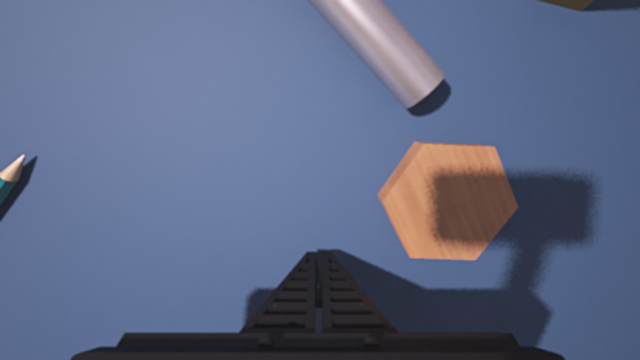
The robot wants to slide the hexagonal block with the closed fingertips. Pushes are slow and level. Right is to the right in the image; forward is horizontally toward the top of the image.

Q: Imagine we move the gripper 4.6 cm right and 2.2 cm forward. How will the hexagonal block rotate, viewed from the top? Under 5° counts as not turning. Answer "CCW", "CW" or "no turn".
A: no turn

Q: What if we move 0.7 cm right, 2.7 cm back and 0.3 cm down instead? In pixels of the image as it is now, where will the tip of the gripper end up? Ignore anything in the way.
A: (332, 298)
